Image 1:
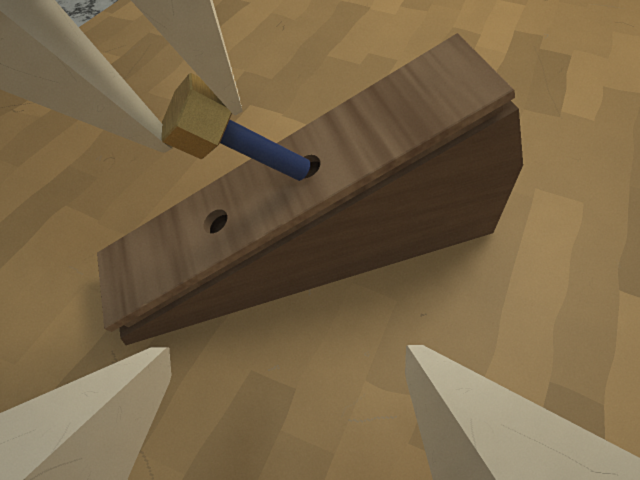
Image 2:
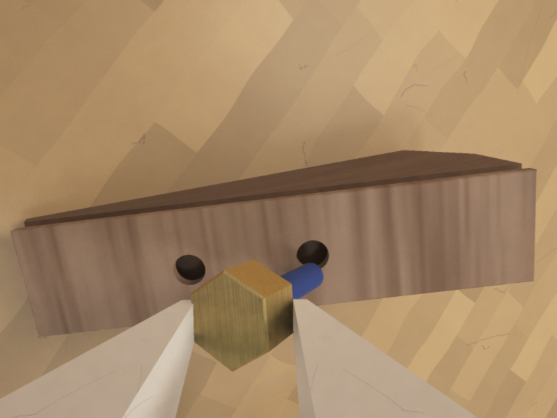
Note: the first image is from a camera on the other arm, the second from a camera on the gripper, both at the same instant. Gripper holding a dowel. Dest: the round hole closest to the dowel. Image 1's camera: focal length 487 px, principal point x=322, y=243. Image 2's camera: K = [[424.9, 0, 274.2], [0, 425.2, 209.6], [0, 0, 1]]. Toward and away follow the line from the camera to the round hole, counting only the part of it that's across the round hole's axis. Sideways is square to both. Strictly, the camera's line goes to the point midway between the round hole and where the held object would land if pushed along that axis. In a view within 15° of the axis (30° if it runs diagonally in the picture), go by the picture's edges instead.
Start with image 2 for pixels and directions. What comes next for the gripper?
Swing the dowel's rear end 24.4° right and 16.0° farther from the camera, pivoting on its tip. Shift the dowel 2 mm right and 4 mm closer to the camera. Then slide it straight in.
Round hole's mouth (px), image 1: x=307, y=166
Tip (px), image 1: x=302, y=170
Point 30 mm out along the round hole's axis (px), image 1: x=267, y=109
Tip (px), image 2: x=311, y=275
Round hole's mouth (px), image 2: x=312, y=255
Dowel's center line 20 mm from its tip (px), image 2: x=282, y=291
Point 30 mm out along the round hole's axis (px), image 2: x=324, y=296
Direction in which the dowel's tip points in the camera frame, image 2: [0.46, -0.07, 0.89]
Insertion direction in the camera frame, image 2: [-0.01, -0.23, 0.97]
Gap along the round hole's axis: 4 mm
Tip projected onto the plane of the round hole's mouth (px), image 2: x=309, y=270
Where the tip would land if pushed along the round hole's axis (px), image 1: x=308, y=177
